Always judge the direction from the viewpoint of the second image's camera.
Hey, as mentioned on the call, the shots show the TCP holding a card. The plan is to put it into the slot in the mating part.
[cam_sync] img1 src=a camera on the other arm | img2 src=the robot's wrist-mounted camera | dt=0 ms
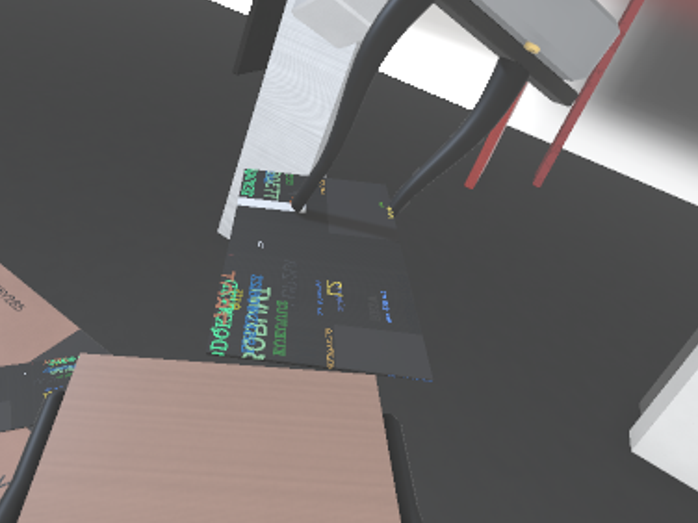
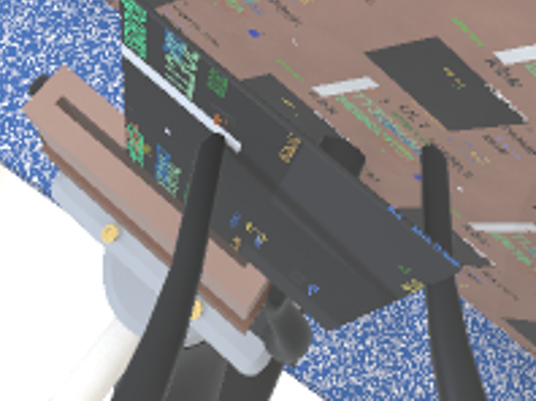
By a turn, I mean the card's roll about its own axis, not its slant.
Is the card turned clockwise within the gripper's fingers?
yes
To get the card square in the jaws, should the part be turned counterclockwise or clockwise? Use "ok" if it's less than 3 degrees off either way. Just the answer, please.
counterclockwise
